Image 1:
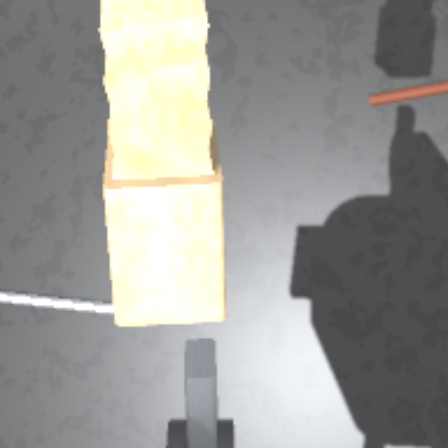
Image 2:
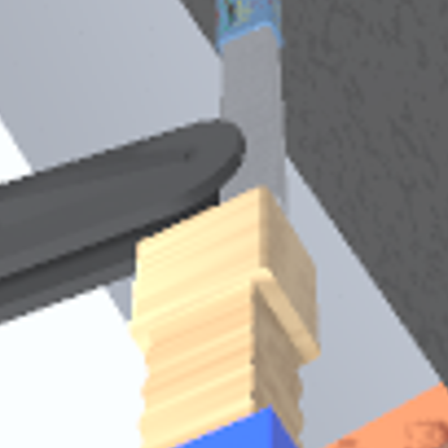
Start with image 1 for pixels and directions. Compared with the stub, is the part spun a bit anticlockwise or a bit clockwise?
anticlockwise

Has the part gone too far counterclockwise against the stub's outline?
Yes

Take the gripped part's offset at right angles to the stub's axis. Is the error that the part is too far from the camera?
No

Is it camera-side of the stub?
Yes.

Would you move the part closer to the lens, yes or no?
No

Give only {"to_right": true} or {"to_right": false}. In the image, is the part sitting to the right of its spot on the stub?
{"to_right": false}

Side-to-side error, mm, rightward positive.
-3.6 mm

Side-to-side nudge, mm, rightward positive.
3.6 mm
